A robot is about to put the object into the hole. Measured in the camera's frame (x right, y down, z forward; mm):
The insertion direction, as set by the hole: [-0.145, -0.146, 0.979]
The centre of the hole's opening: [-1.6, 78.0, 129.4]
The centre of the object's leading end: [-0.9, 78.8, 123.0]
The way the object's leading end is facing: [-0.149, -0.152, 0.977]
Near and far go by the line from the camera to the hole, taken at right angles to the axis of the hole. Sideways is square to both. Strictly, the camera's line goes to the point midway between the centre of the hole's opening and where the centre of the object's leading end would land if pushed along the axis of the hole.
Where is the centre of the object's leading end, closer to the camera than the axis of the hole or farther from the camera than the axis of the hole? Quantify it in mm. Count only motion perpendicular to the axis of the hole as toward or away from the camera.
Closer, 0.2 mm

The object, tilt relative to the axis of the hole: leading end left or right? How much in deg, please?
0°

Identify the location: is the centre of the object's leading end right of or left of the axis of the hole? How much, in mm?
Left, 0.2 mm

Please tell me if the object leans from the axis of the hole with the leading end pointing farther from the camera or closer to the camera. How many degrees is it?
0°
